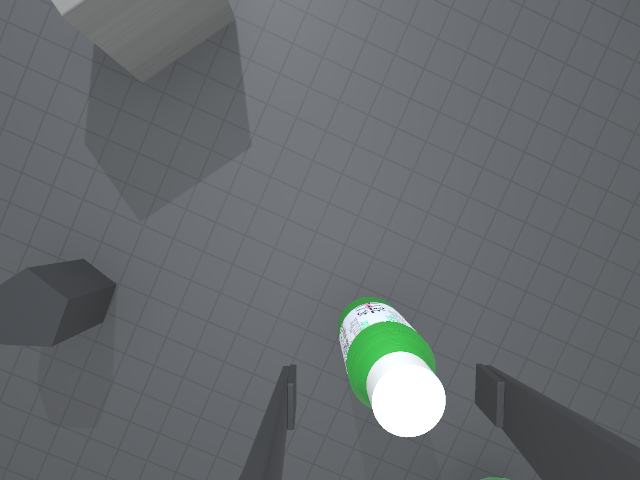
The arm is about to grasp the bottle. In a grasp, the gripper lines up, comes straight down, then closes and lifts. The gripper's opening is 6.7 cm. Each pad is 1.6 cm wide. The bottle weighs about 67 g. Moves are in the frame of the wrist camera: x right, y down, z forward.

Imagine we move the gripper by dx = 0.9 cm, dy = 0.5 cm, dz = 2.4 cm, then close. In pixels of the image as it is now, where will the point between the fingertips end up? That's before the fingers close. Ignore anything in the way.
(394, 370)

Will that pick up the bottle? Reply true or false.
true
